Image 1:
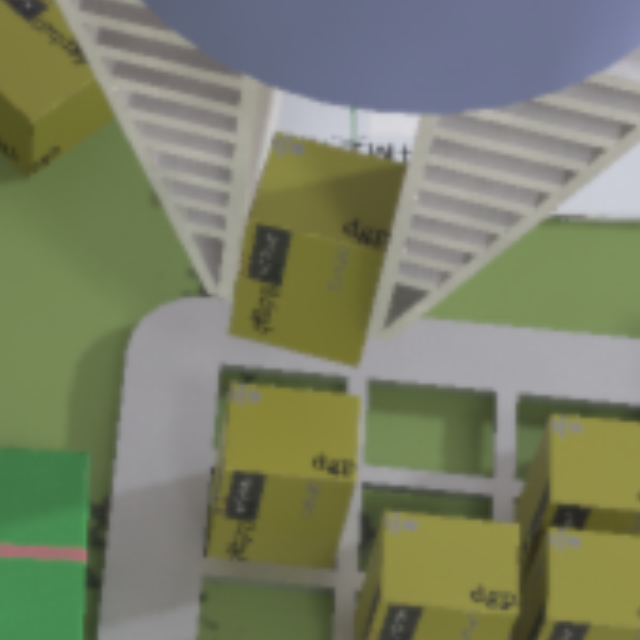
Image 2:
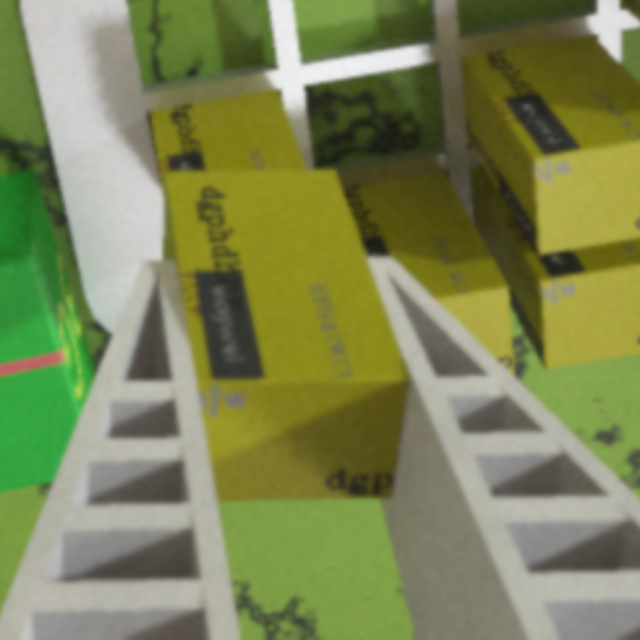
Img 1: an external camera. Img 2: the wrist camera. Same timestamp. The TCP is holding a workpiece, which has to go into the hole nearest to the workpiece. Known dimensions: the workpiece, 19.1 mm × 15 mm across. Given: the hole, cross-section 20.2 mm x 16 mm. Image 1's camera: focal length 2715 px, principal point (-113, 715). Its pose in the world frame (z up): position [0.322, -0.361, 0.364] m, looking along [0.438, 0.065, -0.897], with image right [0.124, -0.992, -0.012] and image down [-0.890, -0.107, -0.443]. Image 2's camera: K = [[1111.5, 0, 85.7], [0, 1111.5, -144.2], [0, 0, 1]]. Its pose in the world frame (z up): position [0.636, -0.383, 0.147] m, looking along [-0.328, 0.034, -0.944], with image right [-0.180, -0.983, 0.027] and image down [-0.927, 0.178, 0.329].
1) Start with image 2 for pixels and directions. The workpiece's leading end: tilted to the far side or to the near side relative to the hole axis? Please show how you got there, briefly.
If it were straight, the workpiece would be seen about 39° from end-on
It's seen about 41° from end-on
Its tail end leans 41 - 39 = 2° to the far side, so its leading end points to the near side
Answer: Near side
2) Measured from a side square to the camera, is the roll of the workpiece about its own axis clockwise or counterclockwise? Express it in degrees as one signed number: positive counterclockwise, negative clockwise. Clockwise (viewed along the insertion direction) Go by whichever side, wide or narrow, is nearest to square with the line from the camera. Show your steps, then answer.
Across its leading end, its midline runs from (162, 224) to (328, 222)
Square to the camera, that would run from (164, 240) to (327, 206)
So it's rolled about 14° clockwise
Answer: -14
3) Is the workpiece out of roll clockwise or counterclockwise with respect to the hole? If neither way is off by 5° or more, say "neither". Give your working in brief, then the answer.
Across its leading end, its midline runs from (162, 224) to (328, 222)
Matched to the hole, that would run from (163, 236) to (328, 209)
So it's rolled about 11° clockwise
Answer: Clockwise
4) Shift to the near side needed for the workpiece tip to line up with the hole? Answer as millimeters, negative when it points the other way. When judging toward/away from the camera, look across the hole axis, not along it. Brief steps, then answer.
Image 2: leading end at (245, 223), hole at (203, 33)
Image 1: leading end at (305, 309), hole at (280, 412)
Let g be the gap along the axis, d the offset away from image 2's camera, and s the offset to the right in image 2
s ≈ -0.8 mm
In image 2 it looks 22.0 mm out along the axis: 0.49 g + 0.87 d = 22.0
In image 1 it looks 15.1 mm out along the axis: 0.55 g - 0.82 d + 0.16 s = 15.1
Solving: g = 35.5 mm, d = 5.3 mm
Answer: 5.3
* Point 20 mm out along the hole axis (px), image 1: (296, 340)
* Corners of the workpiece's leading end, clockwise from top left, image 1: (254, 250), (383, 283), (358, 369), (227, 335)
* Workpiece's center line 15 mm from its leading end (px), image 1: (318, 250)
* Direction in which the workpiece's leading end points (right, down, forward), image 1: [0.03, 0.40, 0.92]
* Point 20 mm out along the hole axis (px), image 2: (223, 109)
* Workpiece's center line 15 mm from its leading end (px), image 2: (269, 322)
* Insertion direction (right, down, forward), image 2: [-0.03, -0.33, 0.94]
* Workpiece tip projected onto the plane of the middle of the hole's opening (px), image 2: (206, 66)
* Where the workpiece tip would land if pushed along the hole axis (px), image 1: (276, 441)
